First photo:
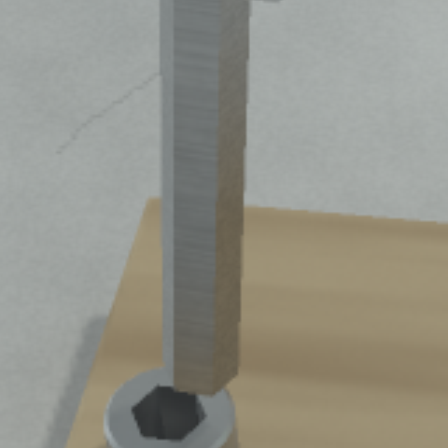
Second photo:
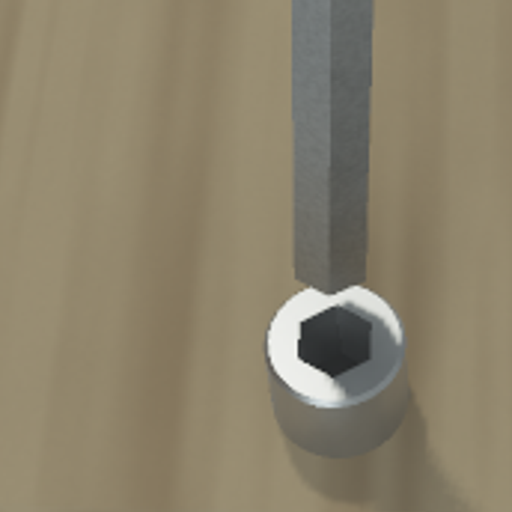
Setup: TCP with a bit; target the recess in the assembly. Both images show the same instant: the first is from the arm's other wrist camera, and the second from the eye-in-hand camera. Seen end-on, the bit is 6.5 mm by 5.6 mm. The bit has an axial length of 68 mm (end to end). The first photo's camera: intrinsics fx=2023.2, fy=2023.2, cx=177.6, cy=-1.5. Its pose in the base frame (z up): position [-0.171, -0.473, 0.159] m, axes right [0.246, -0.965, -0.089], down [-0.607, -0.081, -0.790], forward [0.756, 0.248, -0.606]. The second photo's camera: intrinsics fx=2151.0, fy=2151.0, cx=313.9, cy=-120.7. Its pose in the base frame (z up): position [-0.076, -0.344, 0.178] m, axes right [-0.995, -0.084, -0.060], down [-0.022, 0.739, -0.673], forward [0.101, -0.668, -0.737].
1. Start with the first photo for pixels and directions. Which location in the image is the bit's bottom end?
[200, 370]

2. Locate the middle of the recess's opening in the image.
[168, 413]

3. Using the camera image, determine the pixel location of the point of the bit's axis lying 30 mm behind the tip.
[203, 116]

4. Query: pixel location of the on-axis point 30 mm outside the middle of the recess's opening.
[132, 152]

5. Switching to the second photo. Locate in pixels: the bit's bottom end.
[330, 266]

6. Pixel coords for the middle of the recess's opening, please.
[334, 340]

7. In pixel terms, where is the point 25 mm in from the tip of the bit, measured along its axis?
[332, 47]

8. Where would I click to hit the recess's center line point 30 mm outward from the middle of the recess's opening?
[311, 118]

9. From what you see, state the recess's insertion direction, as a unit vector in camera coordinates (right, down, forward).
[0.06, 0.67, 0.74]

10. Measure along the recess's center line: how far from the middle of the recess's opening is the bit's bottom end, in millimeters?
6 mm

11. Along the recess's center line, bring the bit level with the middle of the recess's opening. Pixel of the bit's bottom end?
[334, 305]

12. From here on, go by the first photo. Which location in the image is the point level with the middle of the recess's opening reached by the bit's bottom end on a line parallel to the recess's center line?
[205, 415]

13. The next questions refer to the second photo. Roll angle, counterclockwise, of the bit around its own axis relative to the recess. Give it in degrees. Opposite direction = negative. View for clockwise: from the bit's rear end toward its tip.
0

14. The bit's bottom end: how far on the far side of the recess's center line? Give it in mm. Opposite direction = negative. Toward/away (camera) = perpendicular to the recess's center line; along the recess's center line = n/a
+3

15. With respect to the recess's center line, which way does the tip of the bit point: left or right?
left

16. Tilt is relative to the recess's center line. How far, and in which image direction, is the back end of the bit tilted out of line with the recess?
4° to the right

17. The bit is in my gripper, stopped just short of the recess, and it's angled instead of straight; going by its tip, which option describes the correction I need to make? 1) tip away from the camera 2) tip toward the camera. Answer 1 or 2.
1

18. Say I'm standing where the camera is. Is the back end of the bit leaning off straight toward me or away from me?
Away

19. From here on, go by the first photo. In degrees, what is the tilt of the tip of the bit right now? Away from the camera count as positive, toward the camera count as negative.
+5°

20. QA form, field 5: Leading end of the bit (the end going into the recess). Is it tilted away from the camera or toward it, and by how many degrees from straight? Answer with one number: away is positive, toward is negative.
5°

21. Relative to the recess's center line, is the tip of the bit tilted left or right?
left
